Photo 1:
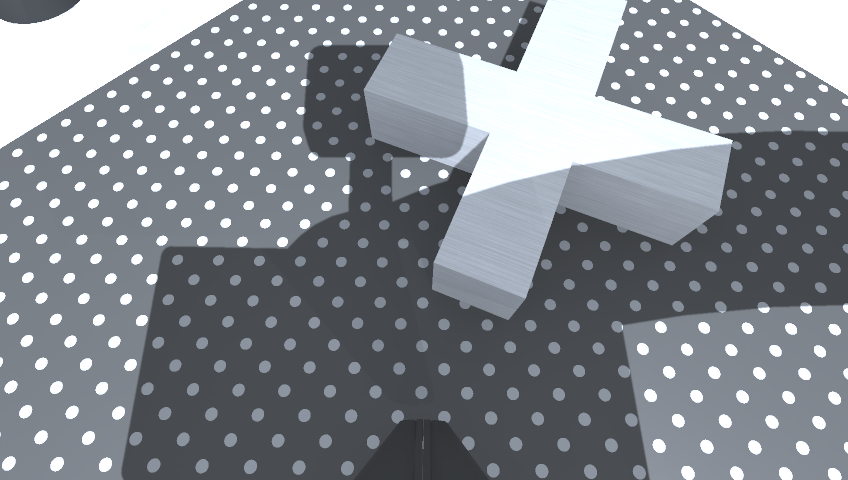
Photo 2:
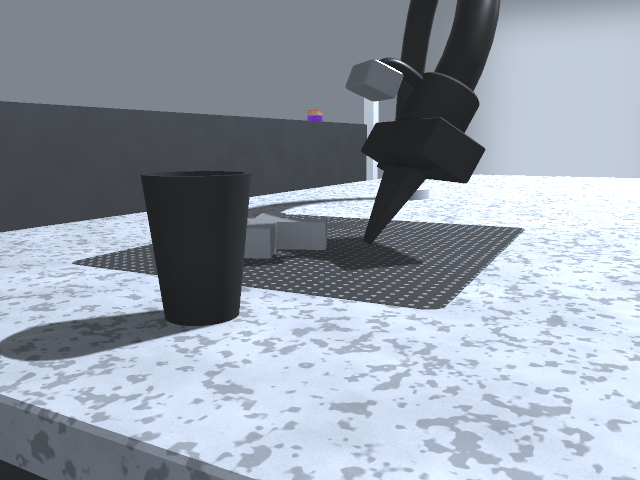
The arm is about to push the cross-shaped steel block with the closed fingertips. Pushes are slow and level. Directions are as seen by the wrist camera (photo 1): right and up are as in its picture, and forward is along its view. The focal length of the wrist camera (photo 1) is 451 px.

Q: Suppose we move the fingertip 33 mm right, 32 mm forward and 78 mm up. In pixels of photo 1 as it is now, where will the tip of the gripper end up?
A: (519, 163)

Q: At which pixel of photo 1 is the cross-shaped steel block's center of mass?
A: (533, 138)

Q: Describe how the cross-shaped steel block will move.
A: It slides along with almost no turn.

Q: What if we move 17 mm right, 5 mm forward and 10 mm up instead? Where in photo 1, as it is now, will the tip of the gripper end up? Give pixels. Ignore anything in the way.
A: (482, 383)

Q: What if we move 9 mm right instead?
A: (456, 425)
